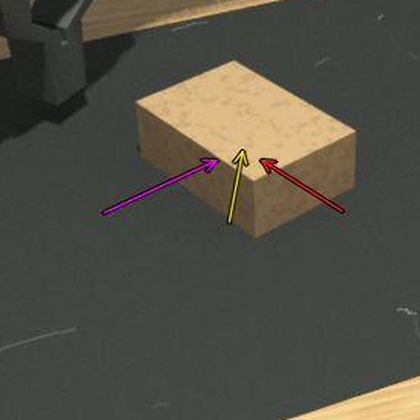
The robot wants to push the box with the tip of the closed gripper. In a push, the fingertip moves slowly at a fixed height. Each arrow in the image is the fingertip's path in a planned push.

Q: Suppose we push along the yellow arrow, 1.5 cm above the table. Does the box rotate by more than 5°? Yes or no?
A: Yes
